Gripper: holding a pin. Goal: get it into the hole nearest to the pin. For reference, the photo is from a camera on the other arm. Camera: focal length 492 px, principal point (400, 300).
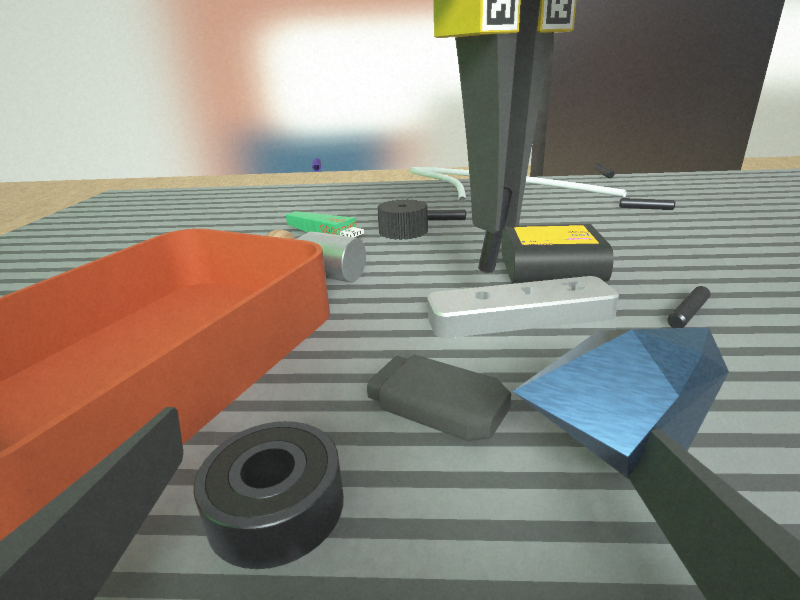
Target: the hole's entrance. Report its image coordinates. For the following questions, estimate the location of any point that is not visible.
(482, 295)
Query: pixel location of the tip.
(485, 271)
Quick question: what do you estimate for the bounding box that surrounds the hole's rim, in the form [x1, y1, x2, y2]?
[473, 291, 491, 299]
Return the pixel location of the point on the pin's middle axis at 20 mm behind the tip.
(495, 227)
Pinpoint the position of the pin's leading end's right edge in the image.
(491, 272)
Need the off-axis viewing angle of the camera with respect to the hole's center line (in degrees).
64°
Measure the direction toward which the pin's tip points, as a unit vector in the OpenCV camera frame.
[-0.13, 0.90, 0.41]
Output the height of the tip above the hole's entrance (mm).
11.2 mm
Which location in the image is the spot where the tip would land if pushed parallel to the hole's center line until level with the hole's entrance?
(485, 294)
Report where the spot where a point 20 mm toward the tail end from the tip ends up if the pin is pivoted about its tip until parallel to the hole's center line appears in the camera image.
(487, 227)
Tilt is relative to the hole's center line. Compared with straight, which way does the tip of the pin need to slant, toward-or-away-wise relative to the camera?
Away from the camera
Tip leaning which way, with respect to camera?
Toward the camera.
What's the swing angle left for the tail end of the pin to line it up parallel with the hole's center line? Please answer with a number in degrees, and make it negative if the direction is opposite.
10
